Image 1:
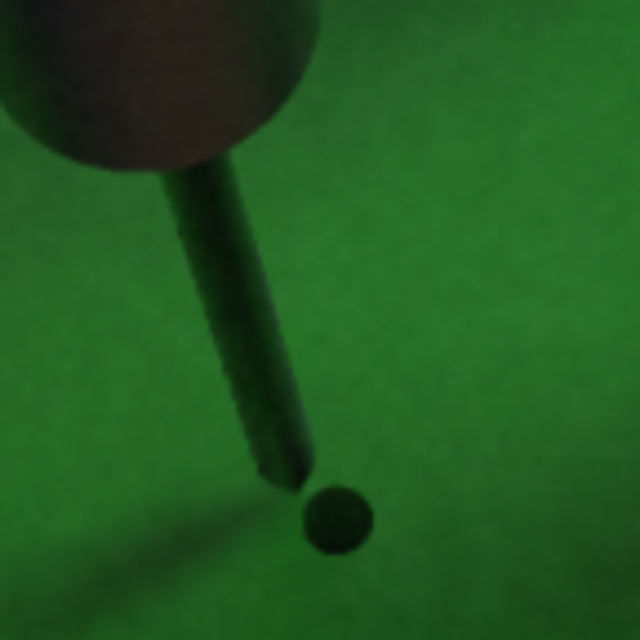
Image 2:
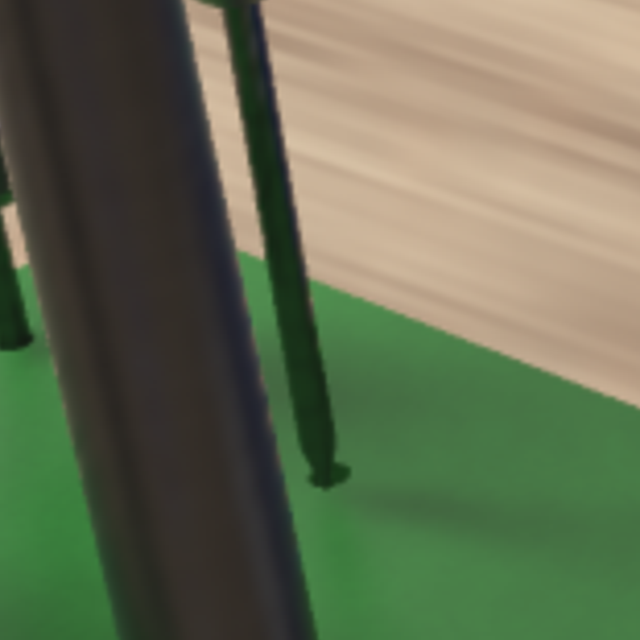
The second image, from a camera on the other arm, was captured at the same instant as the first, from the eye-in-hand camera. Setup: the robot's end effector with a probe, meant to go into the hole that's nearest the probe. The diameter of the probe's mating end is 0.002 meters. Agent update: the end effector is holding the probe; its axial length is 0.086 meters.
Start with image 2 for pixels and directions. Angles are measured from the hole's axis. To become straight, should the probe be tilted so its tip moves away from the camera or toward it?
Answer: It should be tilted so its tip moves toward the camera.

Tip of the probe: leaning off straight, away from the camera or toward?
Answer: Away

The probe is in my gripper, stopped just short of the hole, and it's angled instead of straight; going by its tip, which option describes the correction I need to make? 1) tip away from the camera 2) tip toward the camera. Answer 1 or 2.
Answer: 2

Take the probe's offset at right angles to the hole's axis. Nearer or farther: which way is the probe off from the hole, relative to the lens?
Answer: Nearer

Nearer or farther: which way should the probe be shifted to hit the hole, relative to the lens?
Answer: Farther

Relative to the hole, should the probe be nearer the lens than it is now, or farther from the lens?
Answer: Farther
